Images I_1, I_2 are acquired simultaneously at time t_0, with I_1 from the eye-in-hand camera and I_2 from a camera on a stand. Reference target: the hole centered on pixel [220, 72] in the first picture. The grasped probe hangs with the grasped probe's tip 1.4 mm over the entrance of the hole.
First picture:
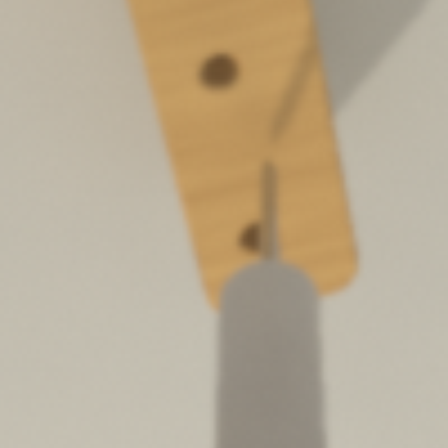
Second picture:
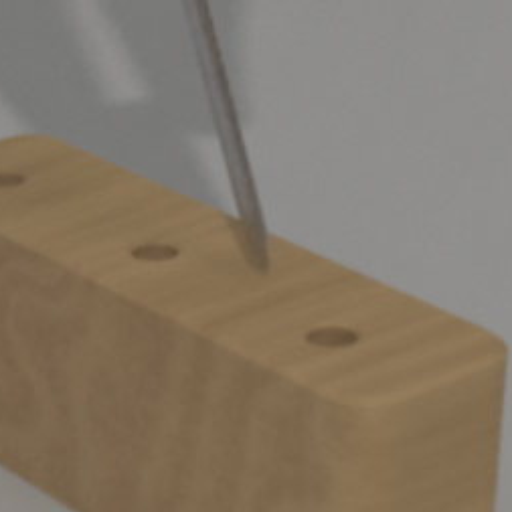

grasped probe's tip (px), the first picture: (268, 159)
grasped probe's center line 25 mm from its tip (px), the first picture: (269, 268)
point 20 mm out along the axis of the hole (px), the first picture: (253, 189)
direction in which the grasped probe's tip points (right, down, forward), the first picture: [-0.02, -0.58, 0.82]
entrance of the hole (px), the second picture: (154, 249)
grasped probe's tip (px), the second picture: (265, 267)
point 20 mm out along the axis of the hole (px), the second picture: (155, 48)
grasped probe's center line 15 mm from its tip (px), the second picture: (224, 113)
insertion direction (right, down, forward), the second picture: [0.10, 0.85, 0.51]
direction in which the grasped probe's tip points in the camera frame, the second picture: [0.33, 0.87, 0.36]
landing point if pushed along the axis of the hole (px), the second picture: (264, 280)
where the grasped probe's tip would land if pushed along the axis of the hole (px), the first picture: (266, 152)
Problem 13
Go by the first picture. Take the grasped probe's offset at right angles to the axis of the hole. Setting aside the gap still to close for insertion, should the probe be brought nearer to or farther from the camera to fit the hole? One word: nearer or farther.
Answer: nearer
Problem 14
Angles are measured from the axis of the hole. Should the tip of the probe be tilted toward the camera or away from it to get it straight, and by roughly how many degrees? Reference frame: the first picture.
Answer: Toward the camera, 14°
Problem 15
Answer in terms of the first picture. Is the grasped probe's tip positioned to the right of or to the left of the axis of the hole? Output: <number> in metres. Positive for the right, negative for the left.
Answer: 0.002
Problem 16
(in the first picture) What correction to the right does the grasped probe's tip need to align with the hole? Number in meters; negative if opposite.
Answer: -0.002
